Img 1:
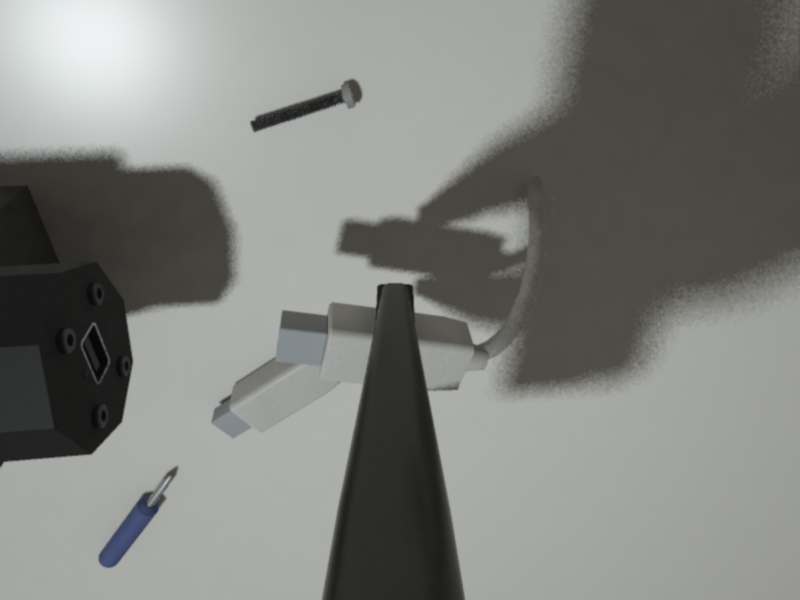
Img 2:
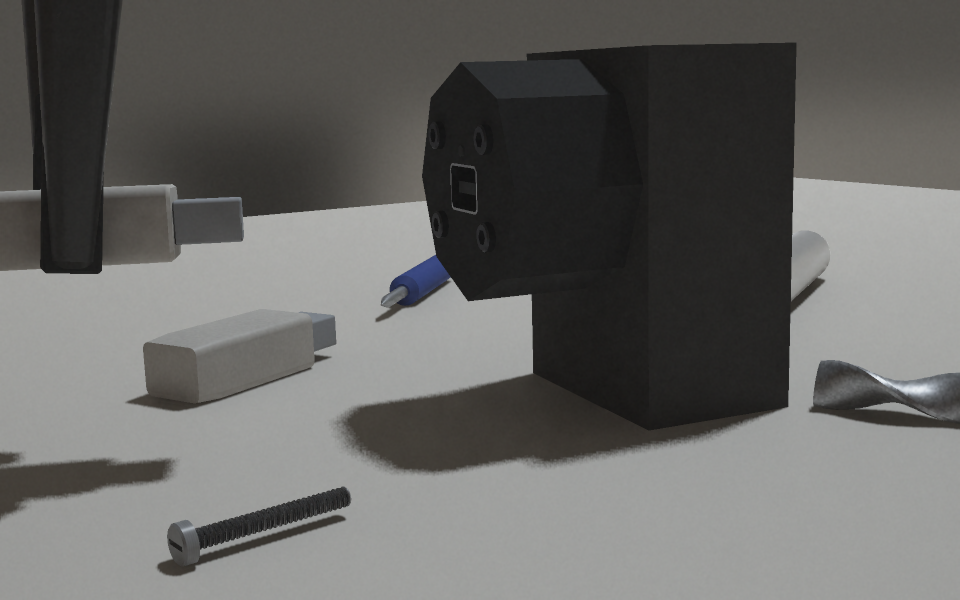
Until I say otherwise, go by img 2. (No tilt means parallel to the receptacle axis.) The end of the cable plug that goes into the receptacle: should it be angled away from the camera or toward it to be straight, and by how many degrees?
Away from the camera, 13°

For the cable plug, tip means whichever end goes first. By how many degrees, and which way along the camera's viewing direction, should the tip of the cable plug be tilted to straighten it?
13° away from the camera

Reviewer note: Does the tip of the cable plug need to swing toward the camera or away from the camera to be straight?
The tip needs to swing 13° away from the camera.

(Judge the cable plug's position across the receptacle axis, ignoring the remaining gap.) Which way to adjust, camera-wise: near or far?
Near.

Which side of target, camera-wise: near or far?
Far.

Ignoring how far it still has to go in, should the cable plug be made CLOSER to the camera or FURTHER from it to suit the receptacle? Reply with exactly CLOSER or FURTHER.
CLOSER

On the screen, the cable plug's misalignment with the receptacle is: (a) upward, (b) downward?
(b) downward
